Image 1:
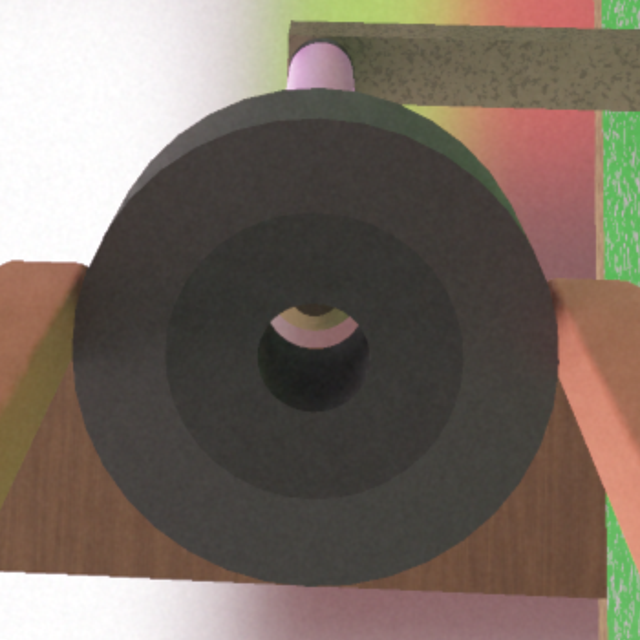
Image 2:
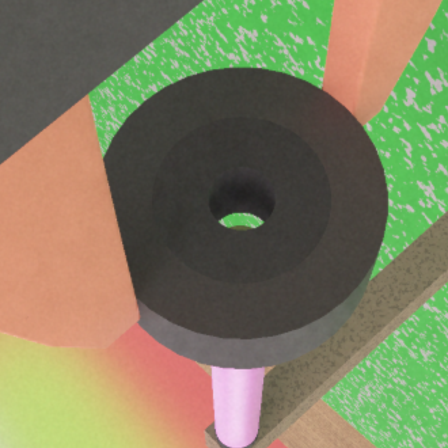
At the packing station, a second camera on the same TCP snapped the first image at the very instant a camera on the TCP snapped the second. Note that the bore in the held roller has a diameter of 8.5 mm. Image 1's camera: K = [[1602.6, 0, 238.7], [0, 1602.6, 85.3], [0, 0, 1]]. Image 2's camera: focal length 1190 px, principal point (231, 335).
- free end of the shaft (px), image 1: (314, 291)
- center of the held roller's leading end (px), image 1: (315, 300)
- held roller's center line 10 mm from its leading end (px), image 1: (314, 336)
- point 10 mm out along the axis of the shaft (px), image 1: (313, 326)
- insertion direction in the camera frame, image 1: [0.05, -0.16, 0.99]
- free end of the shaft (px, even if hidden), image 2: (240, 248)
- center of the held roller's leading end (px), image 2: (241, 241)
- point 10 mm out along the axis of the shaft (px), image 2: (240, 221)
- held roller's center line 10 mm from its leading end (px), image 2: (241, 214)
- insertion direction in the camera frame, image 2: [0.00, 0.28, 0.96]
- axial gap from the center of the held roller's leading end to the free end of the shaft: 2.5 mm
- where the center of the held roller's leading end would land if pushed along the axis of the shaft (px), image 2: (240, 247)
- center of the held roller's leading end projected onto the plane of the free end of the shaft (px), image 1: (315, 291)
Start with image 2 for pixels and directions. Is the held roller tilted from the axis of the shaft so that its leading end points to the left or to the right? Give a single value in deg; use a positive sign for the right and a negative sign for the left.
0
